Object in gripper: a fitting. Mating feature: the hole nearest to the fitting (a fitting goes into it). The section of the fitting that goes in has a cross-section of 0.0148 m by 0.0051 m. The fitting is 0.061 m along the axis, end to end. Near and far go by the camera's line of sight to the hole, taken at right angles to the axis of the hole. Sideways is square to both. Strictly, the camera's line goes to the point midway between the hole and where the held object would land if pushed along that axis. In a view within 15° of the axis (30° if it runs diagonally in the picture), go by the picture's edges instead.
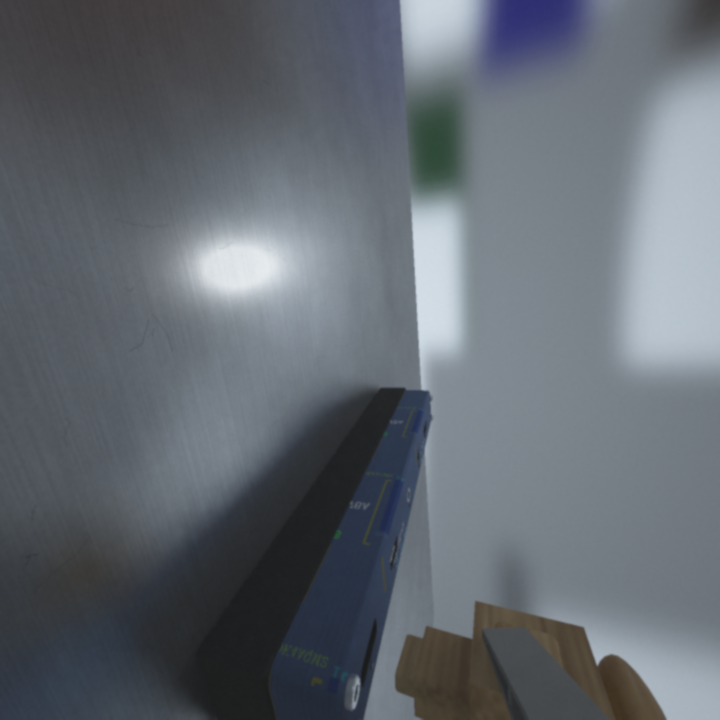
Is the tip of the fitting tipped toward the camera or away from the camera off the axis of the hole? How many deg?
away, 3°
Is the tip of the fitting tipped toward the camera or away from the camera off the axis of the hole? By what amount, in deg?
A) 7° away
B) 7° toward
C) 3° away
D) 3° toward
C
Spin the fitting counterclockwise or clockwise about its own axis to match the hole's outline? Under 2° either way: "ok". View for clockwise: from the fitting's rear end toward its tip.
counterclockwise
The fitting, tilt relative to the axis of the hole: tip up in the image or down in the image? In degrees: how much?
up, 2°
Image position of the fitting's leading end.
x=401, y=660
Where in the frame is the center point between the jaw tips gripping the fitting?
x=505, y=687
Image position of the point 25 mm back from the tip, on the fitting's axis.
x=494, y=691
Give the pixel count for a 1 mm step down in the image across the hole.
4.4
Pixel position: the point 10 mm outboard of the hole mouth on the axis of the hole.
x=402, y=660
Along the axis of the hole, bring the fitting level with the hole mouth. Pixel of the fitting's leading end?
x=369, y=650
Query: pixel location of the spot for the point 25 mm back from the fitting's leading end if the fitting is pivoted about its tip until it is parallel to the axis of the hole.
x=494, y=687
